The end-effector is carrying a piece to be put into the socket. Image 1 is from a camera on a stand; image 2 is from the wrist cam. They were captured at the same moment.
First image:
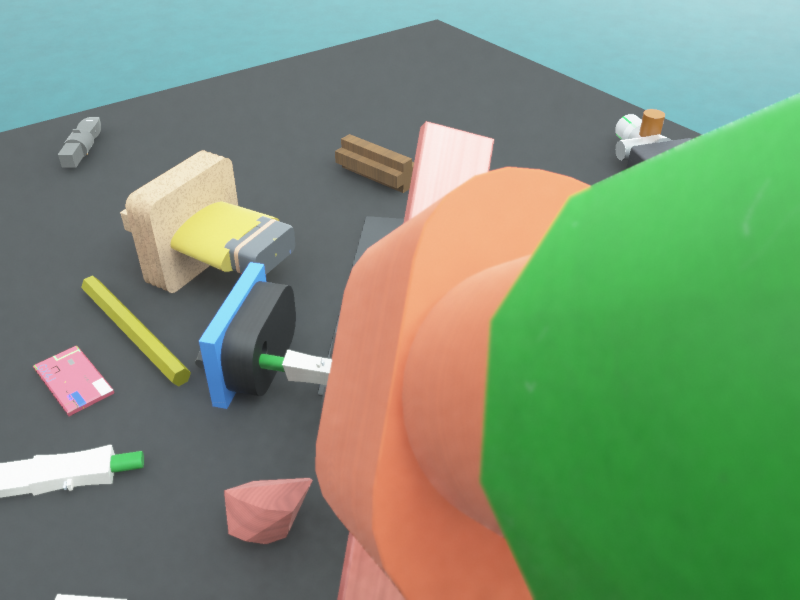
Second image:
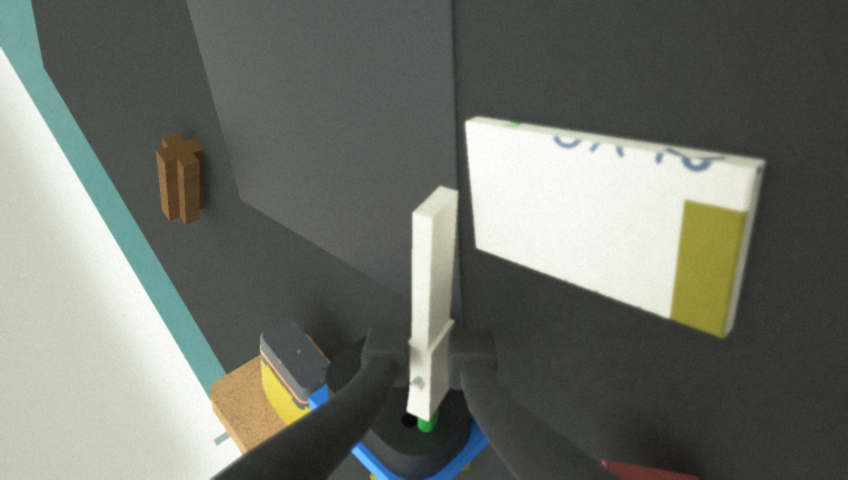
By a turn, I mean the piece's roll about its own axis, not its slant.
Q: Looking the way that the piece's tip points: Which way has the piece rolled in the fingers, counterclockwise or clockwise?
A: Clockwise

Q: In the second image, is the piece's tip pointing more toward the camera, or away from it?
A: Away

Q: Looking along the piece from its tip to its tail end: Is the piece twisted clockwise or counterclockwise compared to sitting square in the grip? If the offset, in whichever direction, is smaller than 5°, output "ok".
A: Counterclockwise

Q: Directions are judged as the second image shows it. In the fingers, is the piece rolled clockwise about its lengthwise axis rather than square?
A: Yes
